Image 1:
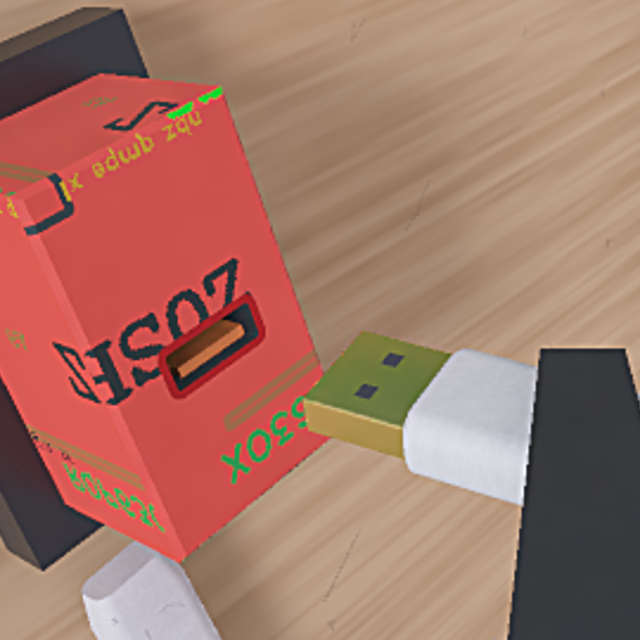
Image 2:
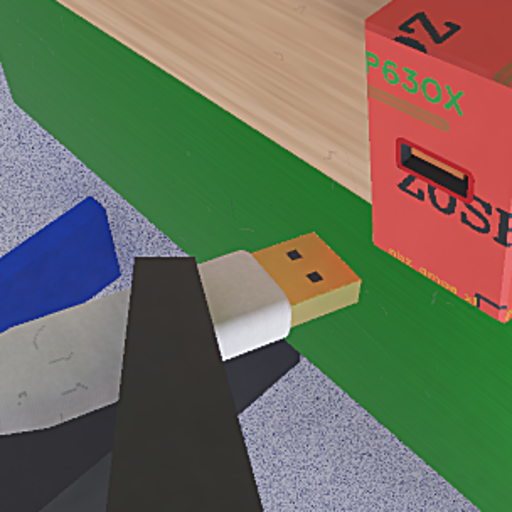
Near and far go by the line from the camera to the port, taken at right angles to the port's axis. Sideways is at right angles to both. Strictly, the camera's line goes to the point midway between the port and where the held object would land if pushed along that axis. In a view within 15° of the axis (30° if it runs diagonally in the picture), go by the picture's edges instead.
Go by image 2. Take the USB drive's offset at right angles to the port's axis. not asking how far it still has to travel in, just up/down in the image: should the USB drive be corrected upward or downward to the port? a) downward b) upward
b
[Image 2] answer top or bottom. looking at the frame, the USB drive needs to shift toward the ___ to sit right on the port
top
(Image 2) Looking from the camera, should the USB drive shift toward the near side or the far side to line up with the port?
Near side
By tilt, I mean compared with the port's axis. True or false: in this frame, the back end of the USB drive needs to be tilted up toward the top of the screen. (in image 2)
False
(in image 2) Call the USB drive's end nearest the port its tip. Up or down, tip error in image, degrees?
Down 17°
